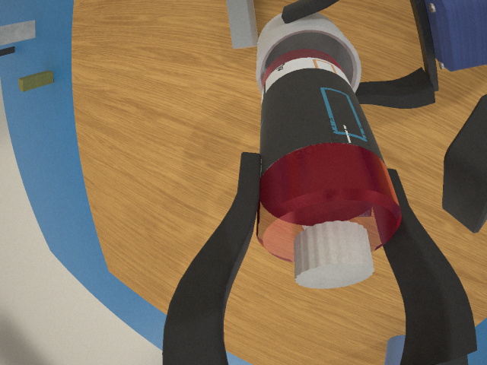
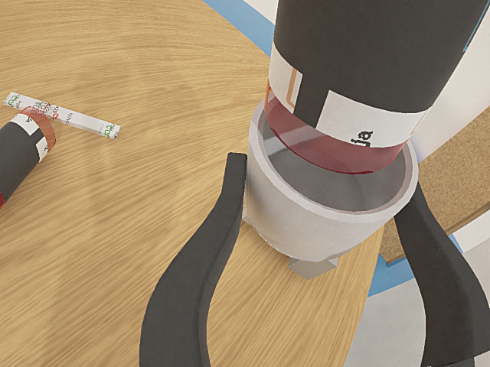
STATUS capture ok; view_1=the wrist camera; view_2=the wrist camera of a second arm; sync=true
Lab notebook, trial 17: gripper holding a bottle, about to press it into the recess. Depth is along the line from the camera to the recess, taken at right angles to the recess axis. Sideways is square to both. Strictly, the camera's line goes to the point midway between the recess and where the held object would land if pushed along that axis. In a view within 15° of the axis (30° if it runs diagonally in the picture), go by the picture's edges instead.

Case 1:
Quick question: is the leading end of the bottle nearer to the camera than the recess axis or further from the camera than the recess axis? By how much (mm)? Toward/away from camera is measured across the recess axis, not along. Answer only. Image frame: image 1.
3.4 mm further

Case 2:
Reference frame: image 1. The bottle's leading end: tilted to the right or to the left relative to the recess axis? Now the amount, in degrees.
1° right

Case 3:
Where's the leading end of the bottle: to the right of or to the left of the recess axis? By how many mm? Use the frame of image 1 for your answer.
4.5 mm left

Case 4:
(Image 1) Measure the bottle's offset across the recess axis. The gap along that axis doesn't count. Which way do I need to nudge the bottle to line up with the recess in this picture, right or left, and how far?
Right, 4.5 mm
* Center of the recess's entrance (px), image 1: x=309, y=76
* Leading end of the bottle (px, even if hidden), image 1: x=304, y=85
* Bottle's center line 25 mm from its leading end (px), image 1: x=309, y=112
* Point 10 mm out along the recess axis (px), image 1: x=312, y=85
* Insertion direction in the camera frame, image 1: [0.04, -0.77, 0.63]
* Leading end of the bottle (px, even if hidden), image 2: x=333, y=119
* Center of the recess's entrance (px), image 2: x=341, y=137
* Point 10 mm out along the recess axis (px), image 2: x=351, y=115
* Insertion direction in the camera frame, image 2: [-0.06, 0.51, 0.86]
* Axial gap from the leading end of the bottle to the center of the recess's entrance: 2.7 mm
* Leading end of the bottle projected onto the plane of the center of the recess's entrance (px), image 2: x=331, y=125
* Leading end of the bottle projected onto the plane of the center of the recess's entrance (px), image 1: x=303, y=83
